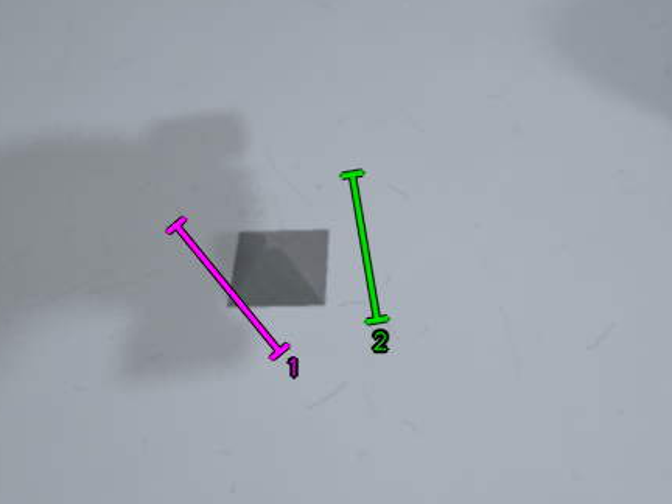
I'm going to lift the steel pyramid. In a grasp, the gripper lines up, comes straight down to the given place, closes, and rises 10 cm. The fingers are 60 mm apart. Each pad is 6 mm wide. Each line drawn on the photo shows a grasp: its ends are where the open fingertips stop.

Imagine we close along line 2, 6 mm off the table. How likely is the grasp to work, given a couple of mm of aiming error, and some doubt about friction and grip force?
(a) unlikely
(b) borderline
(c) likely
a
